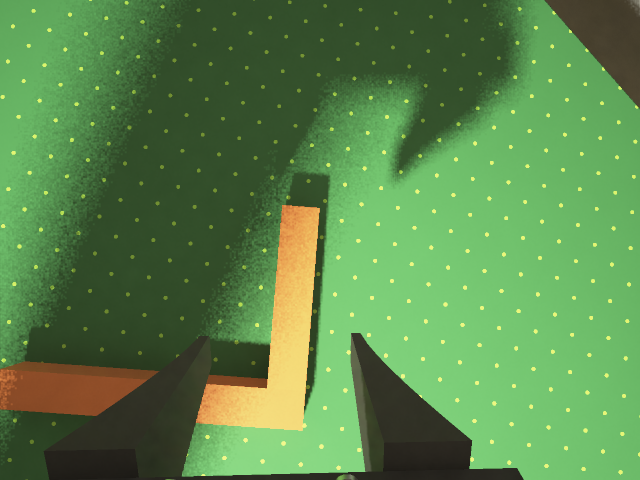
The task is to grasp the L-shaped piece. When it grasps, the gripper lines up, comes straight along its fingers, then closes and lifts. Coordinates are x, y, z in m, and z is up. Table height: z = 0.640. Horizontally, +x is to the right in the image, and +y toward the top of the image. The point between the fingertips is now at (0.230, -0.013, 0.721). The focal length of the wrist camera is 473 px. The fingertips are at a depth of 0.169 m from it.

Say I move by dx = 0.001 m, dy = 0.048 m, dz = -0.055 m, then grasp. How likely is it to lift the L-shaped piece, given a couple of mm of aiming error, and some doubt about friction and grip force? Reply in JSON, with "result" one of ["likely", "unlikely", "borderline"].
{"result": "unlikely"}

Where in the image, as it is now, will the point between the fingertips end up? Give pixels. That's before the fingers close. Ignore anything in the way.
(290, 229)

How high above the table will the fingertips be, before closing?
0.027 m

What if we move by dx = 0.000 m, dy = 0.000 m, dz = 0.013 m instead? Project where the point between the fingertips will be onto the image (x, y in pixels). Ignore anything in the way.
(278, 354)

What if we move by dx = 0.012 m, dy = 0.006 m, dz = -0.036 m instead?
(312, 322)

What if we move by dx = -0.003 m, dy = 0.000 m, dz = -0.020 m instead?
(276, 340)

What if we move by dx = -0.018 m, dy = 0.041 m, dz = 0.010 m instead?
(228, 232)

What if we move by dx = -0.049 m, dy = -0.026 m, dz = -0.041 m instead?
(174, 395)

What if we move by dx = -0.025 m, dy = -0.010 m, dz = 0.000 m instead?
(211, 378)

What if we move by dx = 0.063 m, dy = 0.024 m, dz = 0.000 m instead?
(453, 279)
